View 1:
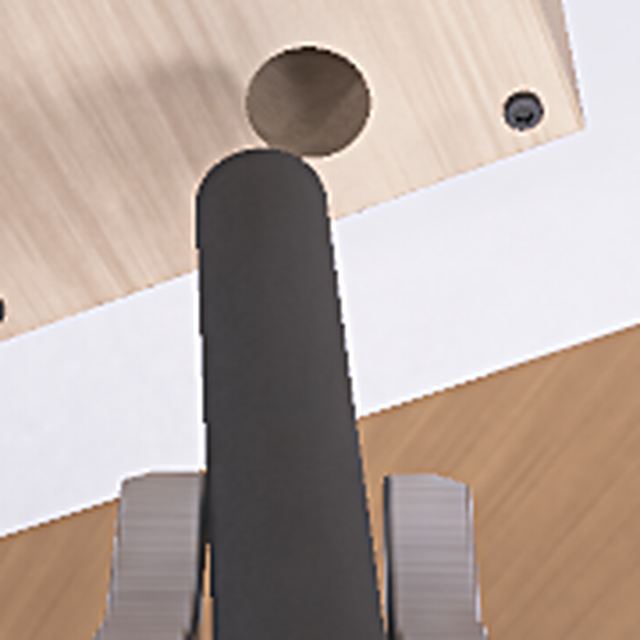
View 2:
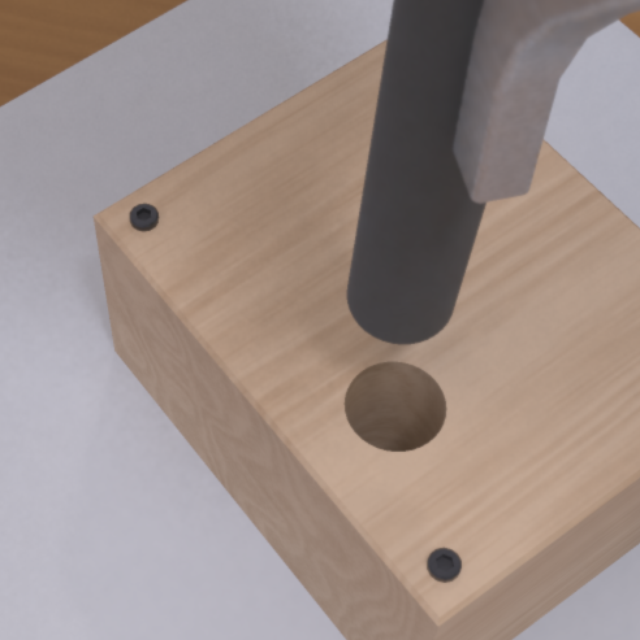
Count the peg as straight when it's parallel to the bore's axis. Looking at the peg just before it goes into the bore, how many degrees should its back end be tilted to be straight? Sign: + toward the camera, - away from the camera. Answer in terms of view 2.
-4°

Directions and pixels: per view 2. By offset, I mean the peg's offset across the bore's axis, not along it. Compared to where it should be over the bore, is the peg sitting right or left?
left

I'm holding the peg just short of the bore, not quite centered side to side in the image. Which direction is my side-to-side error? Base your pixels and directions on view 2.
Leftward.

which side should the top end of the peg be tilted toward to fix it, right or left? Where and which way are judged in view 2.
left

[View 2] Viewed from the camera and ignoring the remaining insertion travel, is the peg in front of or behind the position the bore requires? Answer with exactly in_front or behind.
behind
